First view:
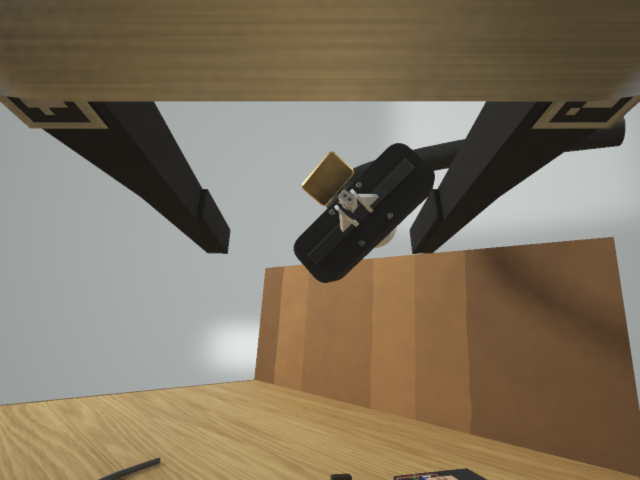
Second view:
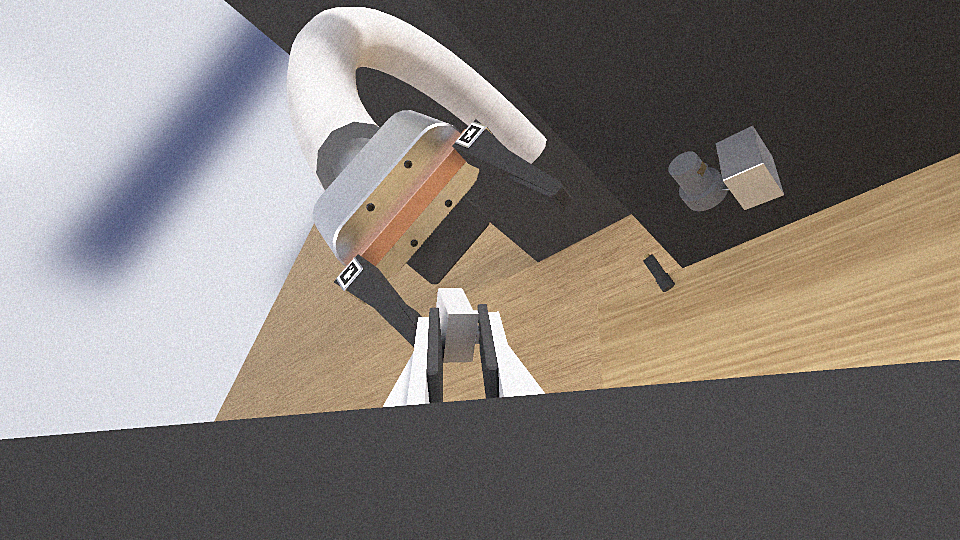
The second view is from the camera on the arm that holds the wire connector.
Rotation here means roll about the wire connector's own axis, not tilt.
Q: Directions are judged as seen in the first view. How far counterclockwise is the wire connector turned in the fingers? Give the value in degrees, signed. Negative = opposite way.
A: 10
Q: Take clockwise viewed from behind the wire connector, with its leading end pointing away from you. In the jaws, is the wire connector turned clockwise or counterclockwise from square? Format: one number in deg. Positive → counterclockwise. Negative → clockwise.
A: -10
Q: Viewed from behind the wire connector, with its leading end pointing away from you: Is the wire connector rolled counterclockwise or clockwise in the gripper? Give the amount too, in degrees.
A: Clockwise, 10°
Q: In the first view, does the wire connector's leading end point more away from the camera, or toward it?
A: Toward
